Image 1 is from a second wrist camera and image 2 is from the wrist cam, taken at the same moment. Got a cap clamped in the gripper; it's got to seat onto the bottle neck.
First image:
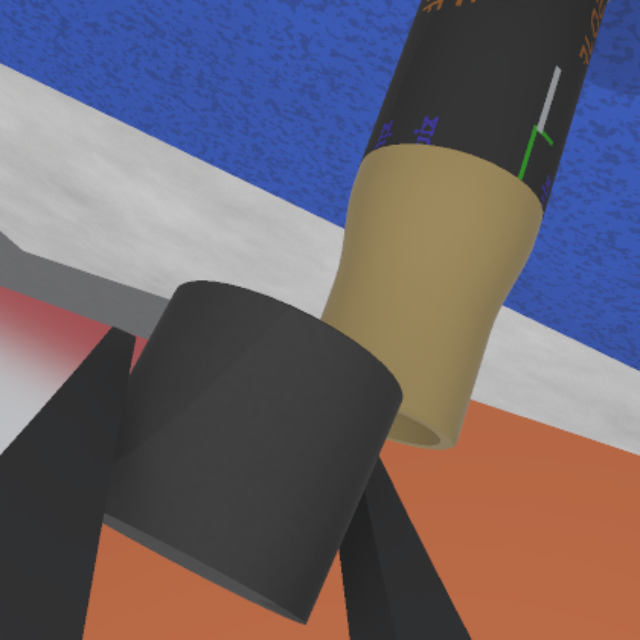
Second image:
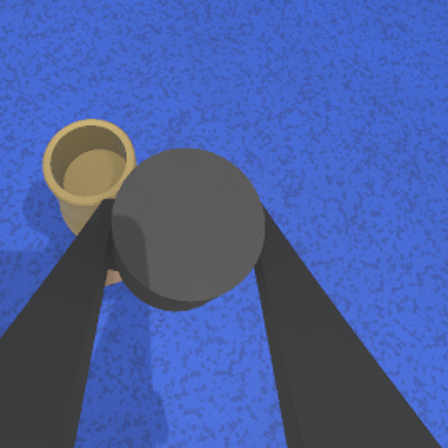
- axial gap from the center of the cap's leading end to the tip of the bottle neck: 1.7 mm
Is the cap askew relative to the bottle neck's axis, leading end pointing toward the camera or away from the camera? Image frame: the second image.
away
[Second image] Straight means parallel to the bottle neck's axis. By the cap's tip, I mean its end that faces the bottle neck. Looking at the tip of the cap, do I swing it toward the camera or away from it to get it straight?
Toward
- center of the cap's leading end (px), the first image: (286,346)
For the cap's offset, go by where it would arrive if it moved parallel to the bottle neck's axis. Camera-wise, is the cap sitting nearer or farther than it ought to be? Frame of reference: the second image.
nearer
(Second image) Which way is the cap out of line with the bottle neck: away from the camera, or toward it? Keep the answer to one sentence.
It is out of line toward the camera.
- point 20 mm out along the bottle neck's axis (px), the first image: (330,546)
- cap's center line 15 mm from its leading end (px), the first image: (233,455)
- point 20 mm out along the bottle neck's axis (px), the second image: (75,129)
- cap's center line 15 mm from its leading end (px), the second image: (182,233)
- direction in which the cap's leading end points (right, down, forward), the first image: [0.44, -0.83, 0.34]
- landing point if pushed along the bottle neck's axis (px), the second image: (175,247)
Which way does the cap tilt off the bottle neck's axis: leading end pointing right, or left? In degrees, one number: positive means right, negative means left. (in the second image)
-5
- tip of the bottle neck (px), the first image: (373,418)
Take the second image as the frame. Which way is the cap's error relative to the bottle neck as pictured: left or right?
Right
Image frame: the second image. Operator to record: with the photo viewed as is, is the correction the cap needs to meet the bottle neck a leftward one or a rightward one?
Leftward
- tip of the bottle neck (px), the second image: (88,159)
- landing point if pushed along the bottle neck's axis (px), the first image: (291,334)
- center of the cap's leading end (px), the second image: (175,246)
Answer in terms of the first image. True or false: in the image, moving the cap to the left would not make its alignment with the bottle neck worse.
False
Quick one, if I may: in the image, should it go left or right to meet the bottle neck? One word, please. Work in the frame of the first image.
right
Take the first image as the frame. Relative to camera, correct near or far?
Far
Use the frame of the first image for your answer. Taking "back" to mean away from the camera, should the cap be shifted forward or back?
back
